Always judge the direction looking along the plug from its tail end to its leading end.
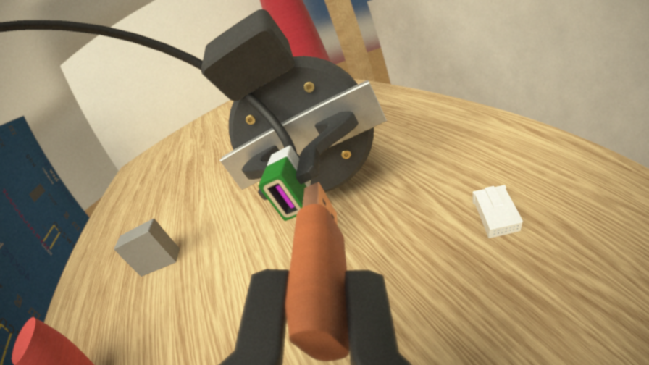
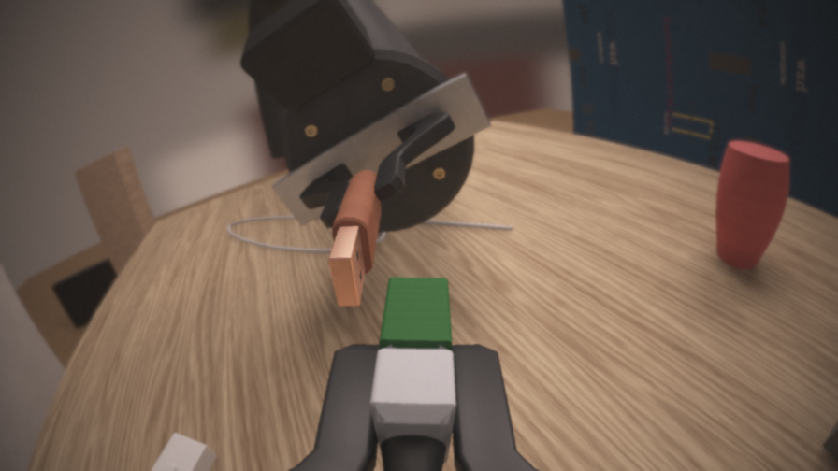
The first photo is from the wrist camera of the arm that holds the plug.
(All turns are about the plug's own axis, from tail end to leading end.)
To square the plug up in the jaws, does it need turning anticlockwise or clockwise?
Clockwise
